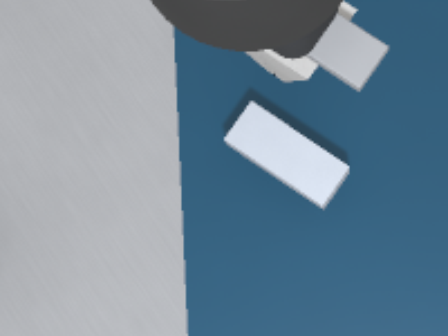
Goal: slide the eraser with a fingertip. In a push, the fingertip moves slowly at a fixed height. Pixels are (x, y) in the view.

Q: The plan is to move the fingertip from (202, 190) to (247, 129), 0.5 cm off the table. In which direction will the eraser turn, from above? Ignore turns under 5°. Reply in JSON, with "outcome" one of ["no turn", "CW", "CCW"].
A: {"outcome": "CW"}
